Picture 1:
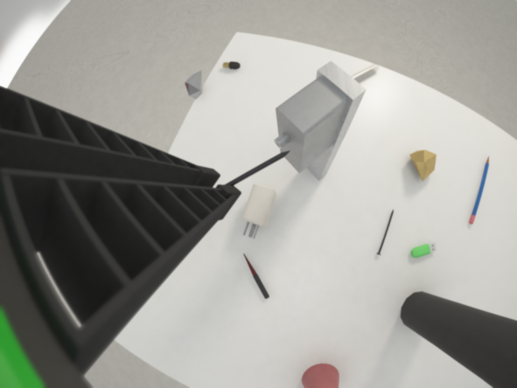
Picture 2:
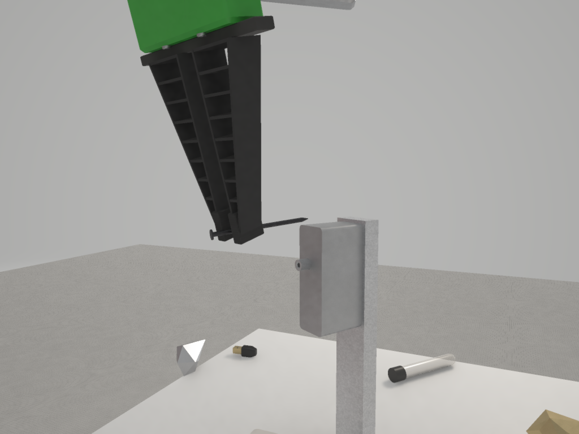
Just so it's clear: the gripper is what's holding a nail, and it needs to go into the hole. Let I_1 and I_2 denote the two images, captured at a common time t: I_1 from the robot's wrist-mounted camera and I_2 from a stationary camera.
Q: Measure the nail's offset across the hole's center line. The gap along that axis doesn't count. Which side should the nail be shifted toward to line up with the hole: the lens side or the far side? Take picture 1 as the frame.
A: the far side

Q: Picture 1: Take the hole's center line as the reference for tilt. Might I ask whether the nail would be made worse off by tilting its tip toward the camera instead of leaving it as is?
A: Yes

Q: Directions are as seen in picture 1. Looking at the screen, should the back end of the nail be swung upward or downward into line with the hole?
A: downward
